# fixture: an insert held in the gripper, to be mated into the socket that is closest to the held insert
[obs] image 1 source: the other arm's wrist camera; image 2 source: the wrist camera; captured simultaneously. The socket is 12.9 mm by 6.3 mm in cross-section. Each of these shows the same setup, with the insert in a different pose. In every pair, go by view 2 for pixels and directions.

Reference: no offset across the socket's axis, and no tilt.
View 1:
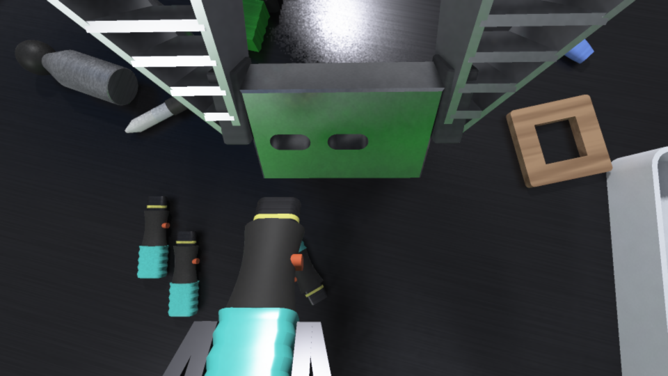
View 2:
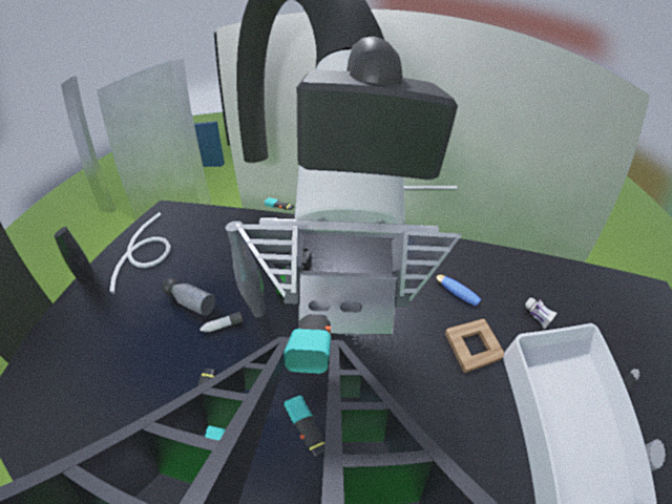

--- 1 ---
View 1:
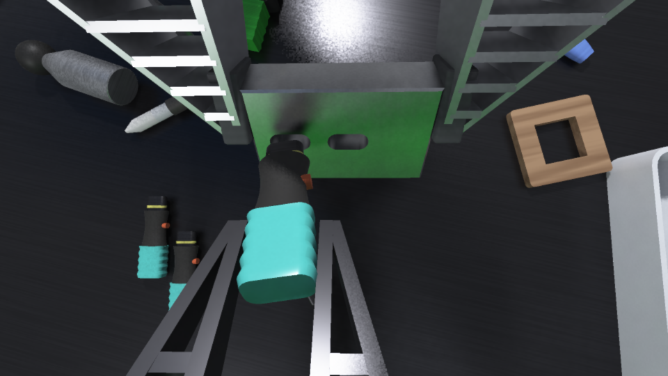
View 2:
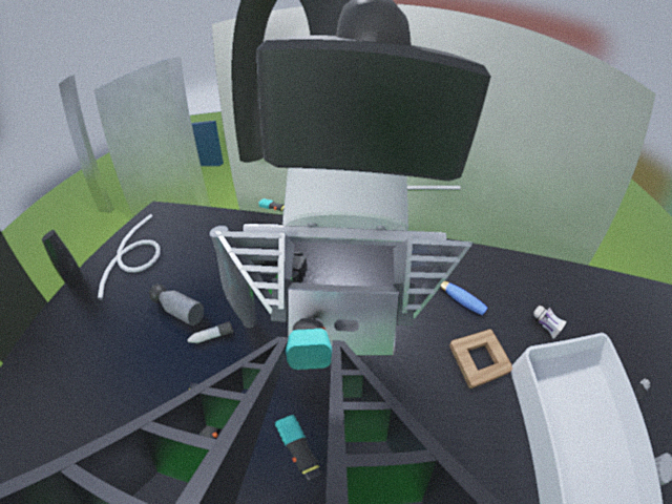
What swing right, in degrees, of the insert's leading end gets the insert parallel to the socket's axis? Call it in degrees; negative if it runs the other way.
4.6

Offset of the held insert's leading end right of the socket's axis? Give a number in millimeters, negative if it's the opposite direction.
-1.2

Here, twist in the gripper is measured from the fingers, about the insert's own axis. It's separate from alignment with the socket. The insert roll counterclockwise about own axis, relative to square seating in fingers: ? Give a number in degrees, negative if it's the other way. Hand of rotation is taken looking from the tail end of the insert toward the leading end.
5.3

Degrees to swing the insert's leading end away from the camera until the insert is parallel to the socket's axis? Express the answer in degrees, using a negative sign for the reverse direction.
-6.9

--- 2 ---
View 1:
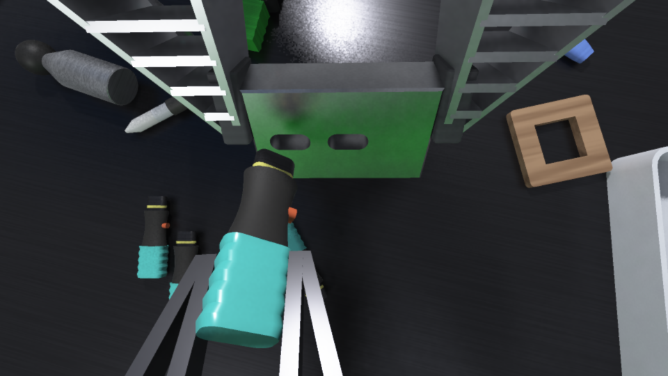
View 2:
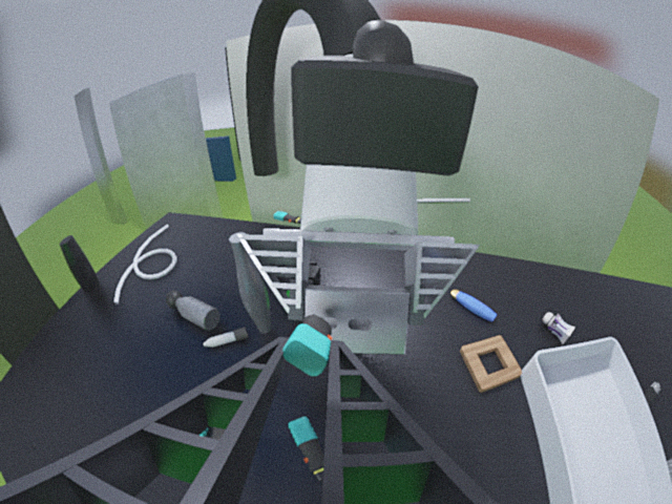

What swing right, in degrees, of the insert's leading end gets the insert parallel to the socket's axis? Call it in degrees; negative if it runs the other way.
0.0

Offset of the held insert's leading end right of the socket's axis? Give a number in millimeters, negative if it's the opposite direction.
-3.2

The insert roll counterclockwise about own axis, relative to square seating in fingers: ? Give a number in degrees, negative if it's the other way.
-31.1

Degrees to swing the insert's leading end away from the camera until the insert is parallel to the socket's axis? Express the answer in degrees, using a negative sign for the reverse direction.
0.0
